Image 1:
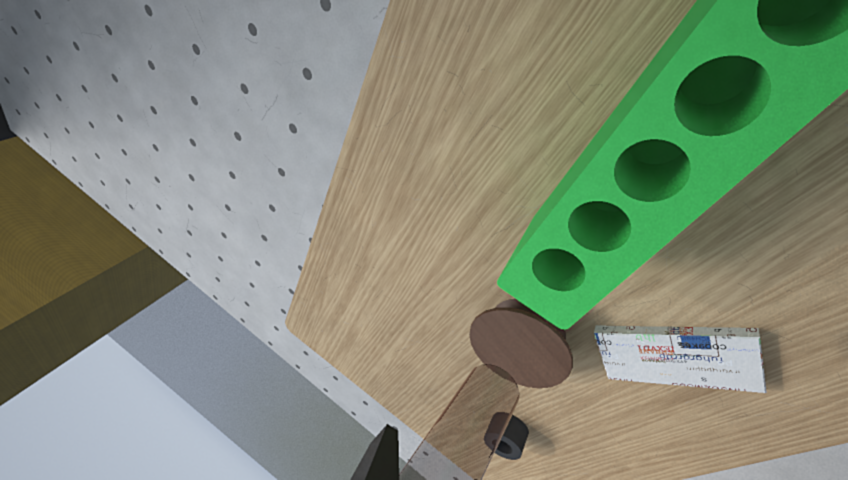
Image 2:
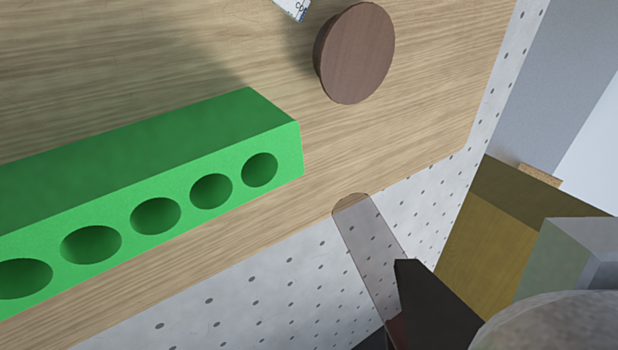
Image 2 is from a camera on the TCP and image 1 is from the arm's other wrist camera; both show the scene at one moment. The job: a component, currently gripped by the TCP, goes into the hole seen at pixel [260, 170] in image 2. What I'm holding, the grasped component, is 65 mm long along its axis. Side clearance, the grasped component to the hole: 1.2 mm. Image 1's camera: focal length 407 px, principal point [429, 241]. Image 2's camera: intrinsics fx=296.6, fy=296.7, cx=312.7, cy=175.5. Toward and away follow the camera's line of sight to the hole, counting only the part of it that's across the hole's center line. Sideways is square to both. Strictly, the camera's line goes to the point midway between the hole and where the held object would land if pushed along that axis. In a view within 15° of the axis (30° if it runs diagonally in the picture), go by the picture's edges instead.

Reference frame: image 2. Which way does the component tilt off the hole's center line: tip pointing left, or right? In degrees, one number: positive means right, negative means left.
+16.7

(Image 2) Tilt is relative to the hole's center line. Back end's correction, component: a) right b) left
a

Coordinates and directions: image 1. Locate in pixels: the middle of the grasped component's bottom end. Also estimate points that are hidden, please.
[494, 386]

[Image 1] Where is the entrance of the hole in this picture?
[557, 270]

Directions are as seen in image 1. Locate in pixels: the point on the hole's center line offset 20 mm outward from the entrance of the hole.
[544, 304]

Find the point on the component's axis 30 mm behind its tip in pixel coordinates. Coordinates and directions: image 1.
[456, 450]

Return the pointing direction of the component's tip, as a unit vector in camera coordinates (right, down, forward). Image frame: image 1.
[0.47, -0.27, 0.84]

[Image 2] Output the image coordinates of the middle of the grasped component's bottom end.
[350, 205]

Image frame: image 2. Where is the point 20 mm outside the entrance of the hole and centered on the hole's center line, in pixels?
[279, 192]

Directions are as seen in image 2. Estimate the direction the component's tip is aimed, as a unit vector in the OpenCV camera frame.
[-0.33, -0.69, 0.64]

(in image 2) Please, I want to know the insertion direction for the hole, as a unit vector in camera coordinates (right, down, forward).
[-0.55, -0.50, 0.66]

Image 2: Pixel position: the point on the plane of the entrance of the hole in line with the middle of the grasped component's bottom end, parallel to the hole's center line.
[293, 154]

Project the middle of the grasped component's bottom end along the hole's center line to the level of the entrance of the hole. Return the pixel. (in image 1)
[533, 298]
